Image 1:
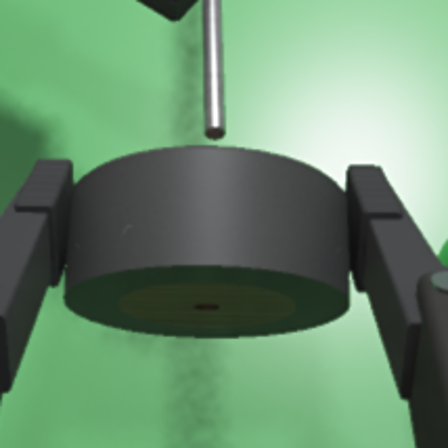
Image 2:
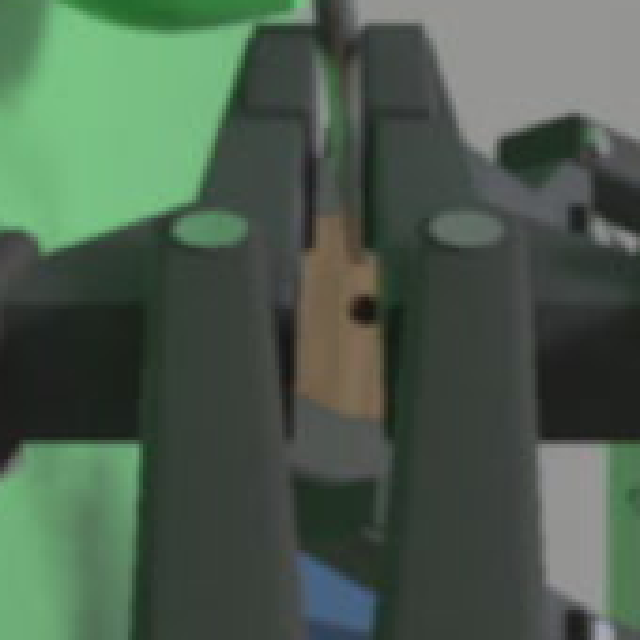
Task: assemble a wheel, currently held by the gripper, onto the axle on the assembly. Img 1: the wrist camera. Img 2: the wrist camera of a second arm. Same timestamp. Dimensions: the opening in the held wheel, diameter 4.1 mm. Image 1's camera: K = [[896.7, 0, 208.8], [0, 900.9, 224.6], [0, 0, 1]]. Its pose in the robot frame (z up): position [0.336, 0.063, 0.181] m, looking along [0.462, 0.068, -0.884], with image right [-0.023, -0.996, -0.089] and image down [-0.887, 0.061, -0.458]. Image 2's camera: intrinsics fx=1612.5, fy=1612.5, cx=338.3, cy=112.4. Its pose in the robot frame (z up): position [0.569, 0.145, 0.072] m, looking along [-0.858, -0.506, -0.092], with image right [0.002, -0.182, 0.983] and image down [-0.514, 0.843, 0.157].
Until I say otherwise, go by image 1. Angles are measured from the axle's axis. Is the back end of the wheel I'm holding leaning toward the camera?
No.
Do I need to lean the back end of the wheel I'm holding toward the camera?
Yes.
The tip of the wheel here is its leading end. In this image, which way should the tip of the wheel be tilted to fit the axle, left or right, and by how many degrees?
Left, 2 degrees
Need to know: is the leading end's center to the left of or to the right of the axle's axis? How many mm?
left, 1.2 mm
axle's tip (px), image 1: (215, 134)
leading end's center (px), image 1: (208, 200)
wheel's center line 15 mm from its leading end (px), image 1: (207, 296)
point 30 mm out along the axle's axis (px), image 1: (219, 304)
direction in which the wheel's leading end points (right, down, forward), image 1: [0.02, -0.94, 0.34]
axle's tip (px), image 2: (362, 250)
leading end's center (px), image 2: (365, 310)
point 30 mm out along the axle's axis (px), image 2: (374, 361)
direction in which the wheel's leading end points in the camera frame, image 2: [0.14, -0.53, -0.84]
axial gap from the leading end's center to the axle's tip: 12.4 mm
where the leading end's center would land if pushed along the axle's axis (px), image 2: (359, 261)
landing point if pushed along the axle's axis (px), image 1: (207, 135)
